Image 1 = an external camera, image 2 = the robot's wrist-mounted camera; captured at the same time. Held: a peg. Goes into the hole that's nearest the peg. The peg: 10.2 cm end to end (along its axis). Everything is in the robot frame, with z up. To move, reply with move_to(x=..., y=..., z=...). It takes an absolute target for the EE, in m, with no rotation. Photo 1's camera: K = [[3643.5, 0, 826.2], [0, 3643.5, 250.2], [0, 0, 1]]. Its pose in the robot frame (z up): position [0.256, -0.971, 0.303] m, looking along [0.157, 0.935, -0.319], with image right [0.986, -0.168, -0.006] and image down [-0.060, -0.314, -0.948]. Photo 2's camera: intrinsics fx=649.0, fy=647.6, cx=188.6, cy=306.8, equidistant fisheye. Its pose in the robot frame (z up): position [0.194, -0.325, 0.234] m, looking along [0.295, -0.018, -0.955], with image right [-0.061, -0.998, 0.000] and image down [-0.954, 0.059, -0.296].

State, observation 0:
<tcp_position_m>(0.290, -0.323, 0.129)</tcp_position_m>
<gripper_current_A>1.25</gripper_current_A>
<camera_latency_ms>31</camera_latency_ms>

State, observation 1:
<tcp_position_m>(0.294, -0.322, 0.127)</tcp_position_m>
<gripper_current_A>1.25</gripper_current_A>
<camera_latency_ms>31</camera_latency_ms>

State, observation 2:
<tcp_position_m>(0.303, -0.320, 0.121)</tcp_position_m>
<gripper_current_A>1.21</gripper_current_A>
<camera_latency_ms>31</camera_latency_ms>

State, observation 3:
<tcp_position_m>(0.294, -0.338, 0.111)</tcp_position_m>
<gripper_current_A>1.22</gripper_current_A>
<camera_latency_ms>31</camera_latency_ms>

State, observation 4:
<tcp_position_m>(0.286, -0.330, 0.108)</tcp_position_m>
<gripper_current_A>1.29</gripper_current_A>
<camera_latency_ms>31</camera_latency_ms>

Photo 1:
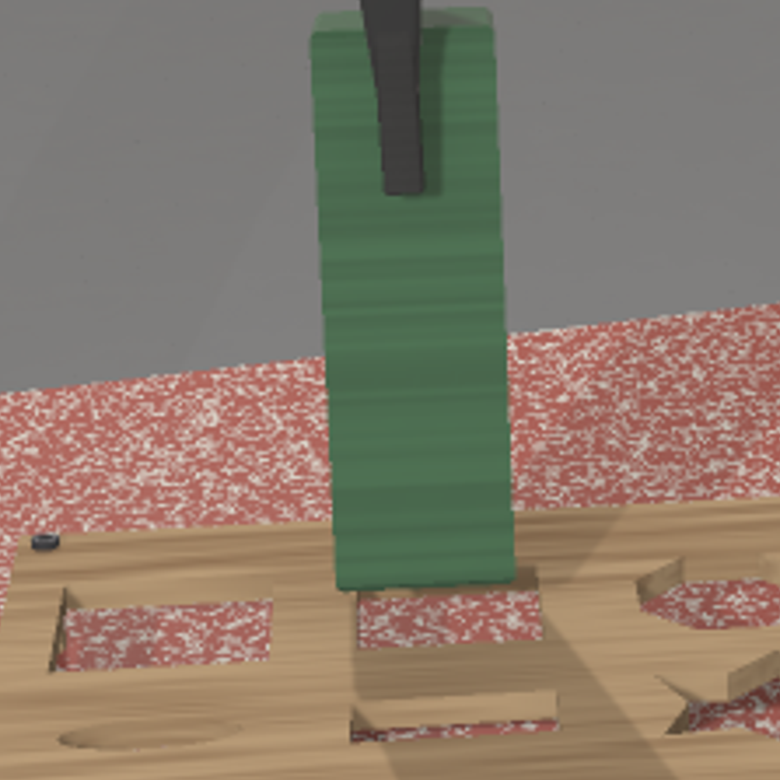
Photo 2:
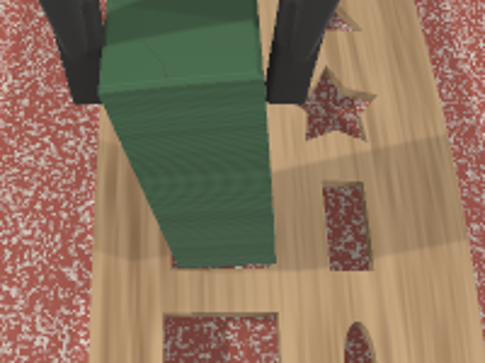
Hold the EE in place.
move_to(x=0.286, y=-0.330, z=0.108)
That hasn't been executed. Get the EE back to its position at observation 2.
move_to(x=0.303, y=-0.320, z=0.121)
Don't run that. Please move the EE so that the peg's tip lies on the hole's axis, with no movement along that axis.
move_to(x=0.290, y=-0.328, z=0.108)
